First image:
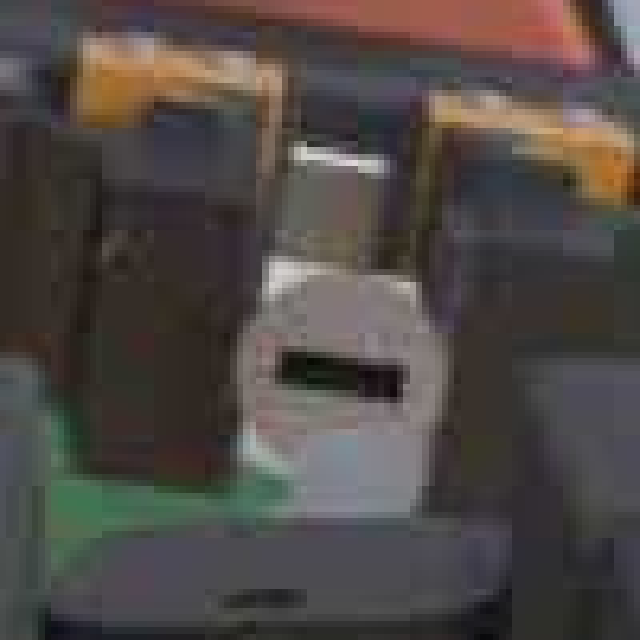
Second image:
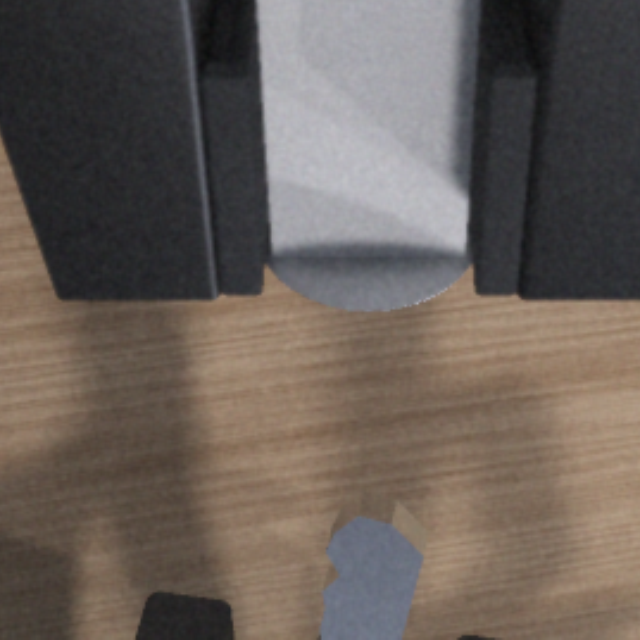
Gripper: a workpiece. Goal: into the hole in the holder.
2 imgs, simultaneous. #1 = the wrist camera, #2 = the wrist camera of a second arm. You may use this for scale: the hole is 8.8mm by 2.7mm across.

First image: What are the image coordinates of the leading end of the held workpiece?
[363, 445]
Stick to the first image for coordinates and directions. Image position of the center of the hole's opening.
[340, 375]
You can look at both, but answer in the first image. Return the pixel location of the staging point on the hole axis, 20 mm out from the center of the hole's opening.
[345, 434]
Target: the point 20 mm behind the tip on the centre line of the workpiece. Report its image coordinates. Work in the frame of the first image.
[326, 516]
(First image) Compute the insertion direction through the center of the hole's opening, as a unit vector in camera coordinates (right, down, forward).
[0.03, -0.27, 0.96]
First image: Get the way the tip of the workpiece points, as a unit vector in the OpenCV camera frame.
[0.15, -0.26, 0.95]
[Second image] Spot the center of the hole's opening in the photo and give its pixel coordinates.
[368, 223]
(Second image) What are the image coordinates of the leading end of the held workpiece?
[377, 507]
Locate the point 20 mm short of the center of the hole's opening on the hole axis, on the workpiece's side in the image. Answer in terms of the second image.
[368, 419]
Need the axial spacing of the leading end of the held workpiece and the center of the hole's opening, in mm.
28.8 mm
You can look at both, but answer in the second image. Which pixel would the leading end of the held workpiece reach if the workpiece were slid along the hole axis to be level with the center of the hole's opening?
[379, 238]
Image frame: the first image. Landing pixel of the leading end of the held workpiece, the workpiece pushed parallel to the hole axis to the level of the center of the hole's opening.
[353, 358]
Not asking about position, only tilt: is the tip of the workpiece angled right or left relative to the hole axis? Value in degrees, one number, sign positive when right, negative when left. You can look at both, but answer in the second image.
7
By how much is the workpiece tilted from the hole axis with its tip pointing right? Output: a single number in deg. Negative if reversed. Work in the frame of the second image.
7
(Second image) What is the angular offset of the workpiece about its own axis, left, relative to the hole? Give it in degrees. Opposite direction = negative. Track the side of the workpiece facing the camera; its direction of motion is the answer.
12
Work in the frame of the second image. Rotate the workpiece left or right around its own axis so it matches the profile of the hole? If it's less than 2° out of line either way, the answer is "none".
Right
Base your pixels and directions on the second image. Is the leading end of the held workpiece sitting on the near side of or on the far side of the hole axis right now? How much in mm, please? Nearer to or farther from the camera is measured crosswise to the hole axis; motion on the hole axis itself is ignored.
Near side, 1.3 mm
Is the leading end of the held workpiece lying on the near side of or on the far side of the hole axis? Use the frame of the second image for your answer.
Near side
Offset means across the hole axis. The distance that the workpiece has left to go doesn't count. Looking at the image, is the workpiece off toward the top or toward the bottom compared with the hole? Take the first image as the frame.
It's off toward the top of the image.
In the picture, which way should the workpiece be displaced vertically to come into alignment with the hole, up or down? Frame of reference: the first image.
Down
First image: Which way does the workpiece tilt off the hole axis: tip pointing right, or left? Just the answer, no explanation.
Right
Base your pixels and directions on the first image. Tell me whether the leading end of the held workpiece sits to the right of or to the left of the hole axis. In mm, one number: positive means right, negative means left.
0.9
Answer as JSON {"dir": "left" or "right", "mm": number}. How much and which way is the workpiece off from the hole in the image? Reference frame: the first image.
{"dir": "right", "mm": 0.9}
